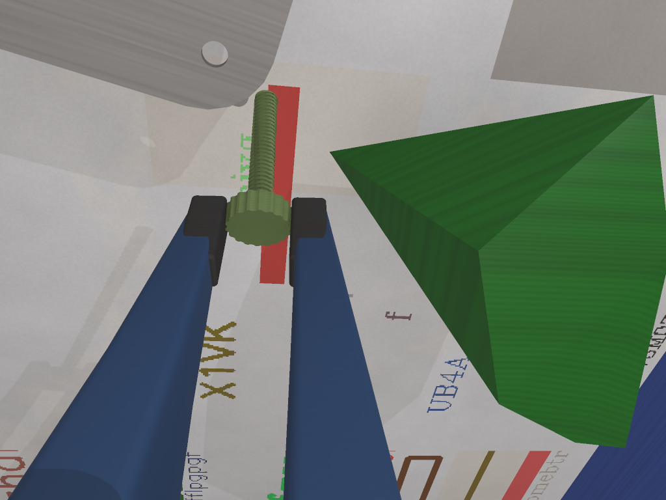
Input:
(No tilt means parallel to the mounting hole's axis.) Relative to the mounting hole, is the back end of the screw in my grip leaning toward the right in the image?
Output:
Yes
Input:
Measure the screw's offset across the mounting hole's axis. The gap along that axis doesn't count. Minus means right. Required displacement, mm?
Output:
12.4 mm
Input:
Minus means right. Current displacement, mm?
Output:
-12.4 mm
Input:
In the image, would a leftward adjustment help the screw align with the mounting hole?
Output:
Yes
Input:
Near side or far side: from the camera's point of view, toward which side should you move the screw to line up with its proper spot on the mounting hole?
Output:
Near side
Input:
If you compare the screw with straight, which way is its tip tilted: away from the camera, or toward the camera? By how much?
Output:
Toward the camera, 21 degrees
